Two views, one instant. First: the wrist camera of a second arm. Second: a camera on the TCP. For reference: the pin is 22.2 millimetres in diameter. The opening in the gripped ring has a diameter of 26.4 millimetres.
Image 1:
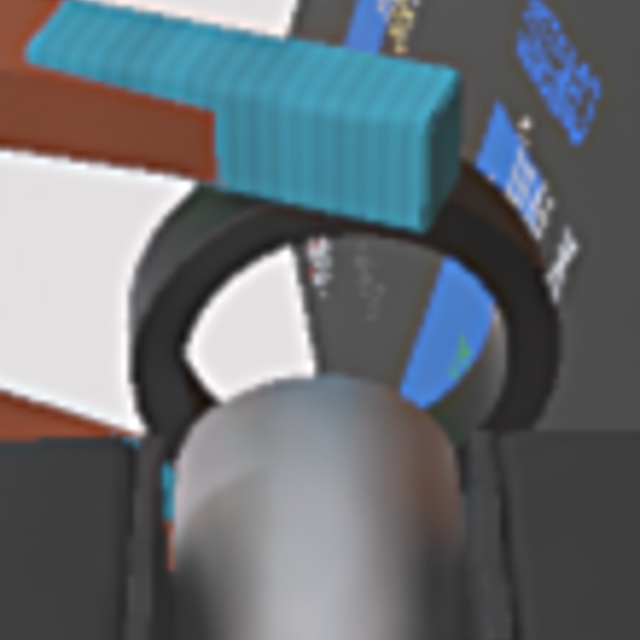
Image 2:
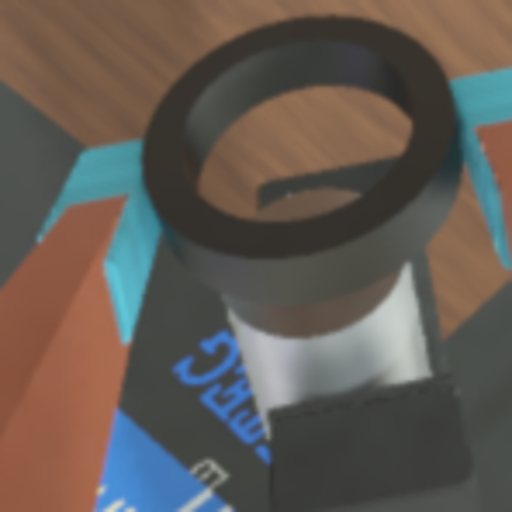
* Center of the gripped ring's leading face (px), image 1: (346, 370)
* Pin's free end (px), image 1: (317, 482)
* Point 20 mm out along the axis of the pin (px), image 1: (316, 322)
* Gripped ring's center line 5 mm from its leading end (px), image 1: (340, 333)
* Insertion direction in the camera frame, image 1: [-0.01, 0.71, -0.70]
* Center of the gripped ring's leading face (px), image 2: (310, 170)
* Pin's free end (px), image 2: (312, 258)
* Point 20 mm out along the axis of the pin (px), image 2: (280, 130)
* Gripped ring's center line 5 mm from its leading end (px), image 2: (301, 140)
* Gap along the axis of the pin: 0.011 m
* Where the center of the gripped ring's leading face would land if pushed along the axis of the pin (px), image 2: (326, 240)
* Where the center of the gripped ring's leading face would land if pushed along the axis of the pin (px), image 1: (348, 464)

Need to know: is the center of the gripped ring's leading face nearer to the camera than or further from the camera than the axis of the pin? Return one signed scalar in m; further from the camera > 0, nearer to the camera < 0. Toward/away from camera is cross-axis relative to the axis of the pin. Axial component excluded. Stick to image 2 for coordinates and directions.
+0.002

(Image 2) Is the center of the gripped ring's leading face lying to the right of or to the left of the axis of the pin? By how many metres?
Right, 0.002 m

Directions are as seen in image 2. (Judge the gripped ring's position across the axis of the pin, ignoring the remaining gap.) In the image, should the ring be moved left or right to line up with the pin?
Left
